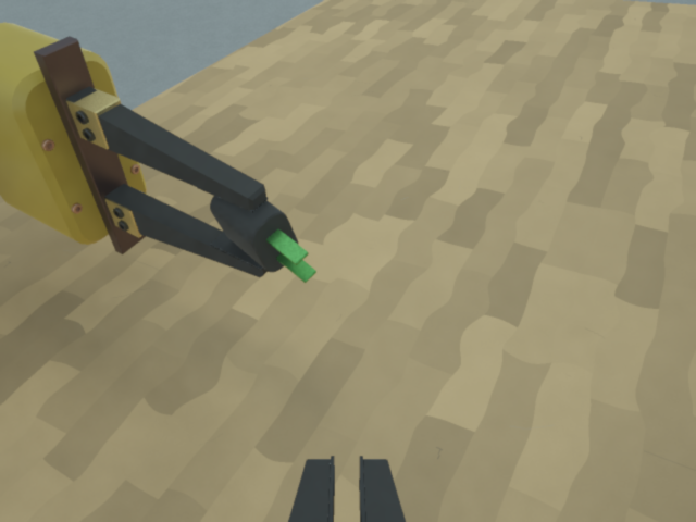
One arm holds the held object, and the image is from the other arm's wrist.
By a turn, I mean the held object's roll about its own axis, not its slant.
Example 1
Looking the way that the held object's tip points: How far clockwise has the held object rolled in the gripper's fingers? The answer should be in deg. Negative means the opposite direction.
+16
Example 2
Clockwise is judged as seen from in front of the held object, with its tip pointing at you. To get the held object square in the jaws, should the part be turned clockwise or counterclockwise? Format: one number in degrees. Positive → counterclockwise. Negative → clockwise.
-16
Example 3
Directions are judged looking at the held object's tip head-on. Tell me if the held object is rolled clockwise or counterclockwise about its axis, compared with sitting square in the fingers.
counterclockwise
